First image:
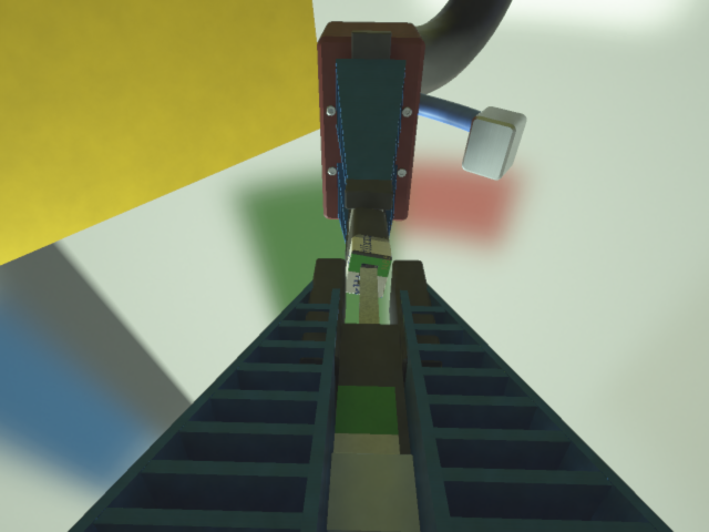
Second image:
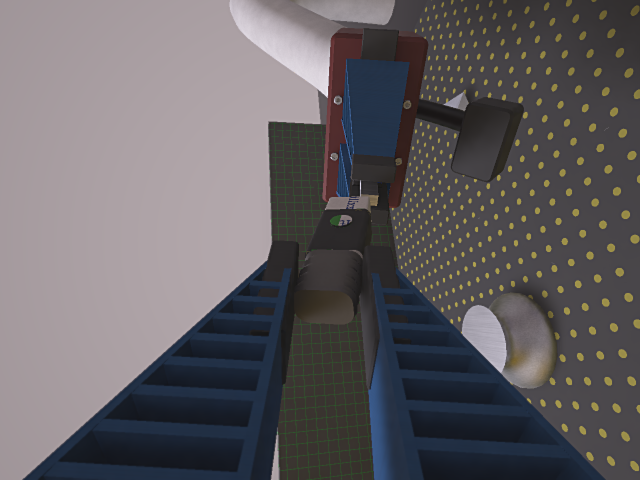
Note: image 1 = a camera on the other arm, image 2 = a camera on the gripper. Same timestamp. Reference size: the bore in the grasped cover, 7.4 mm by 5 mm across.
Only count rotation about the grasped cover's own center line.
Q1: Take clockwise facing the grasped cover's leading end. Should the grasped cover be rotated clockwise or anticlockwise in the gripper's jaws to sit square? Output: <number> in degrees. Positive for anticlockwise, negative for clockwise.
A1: +10

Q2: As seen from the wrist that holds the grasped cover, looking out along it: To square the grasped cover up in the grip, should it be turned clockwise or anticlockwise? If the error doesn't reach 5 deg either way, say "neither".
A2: Clockwise

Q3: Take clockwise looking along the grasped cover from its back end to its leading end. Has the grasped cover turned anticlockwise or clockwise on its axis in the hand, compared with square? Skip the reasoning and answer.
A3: Anticlockwise

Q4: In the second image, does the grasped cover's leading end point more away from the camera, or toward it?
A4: Away

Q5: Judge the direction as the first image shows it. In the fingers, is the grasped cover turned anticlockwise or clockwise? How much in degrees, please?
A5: 10 deg clockwise
